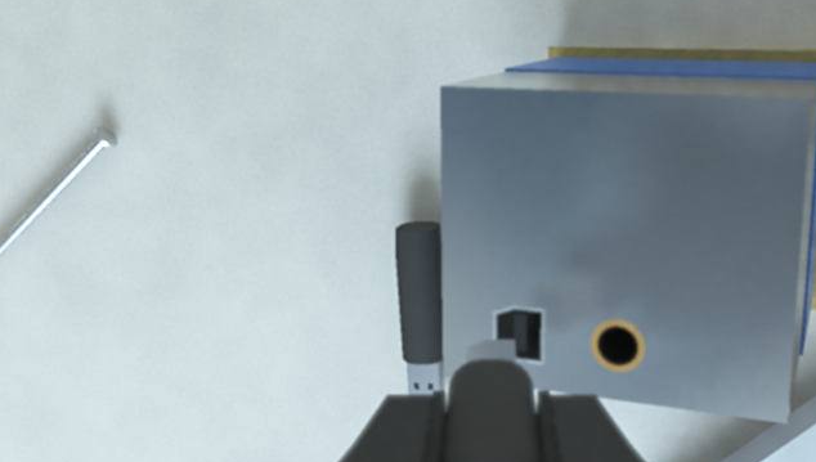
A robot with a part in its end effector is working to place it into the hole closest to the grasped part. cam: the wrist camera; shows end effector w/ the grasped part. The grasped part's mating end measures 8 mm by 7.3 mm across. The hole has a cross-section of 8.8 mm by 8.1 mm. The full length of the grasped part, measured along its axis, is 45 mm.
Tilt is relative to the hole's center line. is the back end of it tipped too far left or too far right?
right
